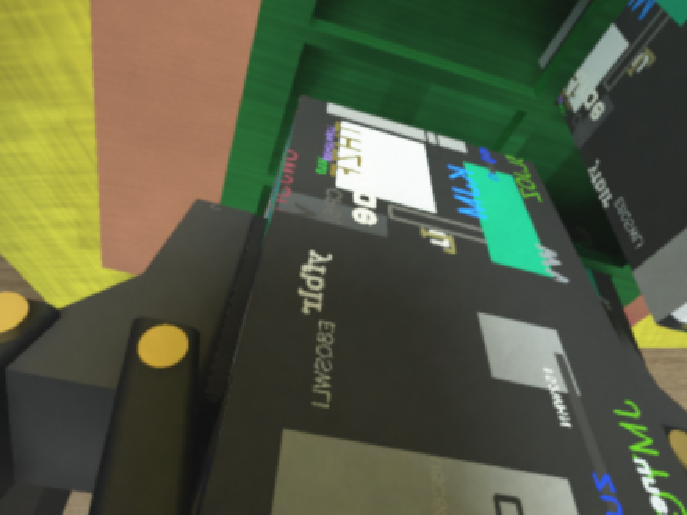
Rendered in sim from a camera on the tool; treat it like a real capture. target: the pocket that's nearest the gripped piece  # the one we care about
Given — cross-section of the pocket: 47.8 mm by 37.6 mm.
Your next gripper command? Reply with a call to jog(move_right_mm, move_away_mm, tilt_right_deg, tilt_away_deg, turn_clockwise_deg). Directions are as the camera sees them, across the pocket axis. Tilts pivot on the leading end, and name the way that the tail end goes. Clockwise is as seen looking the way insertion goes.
jog(-0.2, -3.7, -2, 7, 0)
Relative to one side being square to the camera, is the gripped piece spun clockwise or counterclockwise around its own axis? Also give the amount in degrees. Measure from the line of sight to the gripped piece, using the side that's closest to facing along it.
Clockwise, 23 degrees
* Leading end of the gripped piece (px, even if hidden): x=387, y=198
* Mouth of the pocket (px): x=387, y=145
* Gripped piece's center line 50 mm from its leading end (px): x=403, y=465
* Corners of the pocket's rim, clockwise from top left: x=304, y=42, x=527, y=112, x=449, y=222, x=266, y=174
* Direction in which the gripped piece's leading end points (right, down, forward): [0.01, -0.55, 0.84]
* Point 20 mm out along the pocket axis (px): x=386, y=214
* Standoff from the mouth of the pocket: 12 mm
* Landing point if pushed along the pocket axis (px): x=388, y=158
